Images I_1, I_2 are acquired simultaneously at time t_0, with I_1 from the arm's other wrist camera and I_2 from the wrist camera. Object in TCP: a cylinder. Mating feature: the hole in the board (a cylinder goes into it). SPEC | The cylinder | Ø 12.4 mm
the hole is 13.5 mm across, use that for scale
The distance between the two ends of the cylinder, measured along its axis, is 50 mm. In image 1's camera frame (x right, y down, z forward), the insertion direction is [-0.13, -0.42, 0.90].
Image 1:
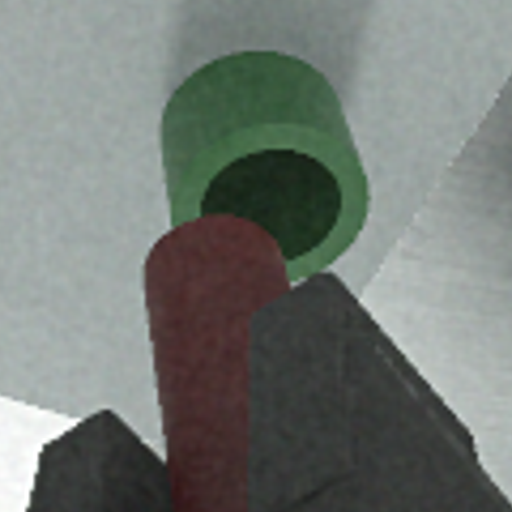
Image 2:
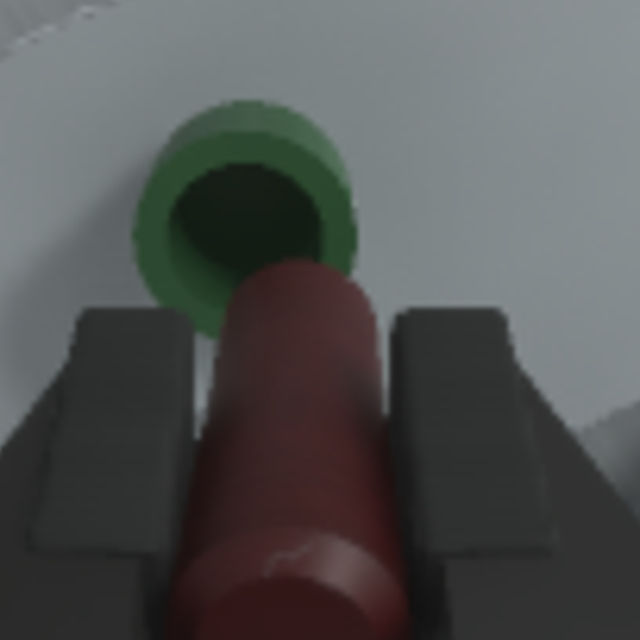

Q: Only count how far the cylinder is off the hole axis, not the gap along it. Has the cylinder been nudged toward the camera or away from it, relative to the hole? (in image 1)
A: Toward it
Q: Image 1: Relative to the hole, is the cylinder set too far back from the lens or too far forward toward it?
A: Too far forward toward the lens, 2.3 mm.
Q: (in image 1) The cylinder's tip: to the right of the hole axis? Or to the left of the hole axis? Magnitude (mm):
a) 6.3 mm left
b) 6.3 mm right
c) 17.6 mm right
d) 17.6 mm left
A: a
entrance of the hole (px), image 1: (271, 208)
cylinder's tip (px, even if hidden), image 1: (211, 261)
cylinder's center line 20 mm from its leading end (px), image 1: (242, 417)
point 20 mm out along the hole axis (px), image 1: (305, 348)
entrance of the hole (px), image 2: (244, 239)
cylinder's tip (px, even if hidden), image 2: (299, 327)
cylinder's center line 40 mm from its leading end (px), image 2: (290, 558)
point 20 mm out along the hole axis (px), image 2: (236, 313)
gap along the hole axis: 8.8 mm
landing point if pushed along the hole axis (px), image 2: (299, 294)
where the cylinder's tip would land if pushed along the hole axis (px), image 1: (200, 203)
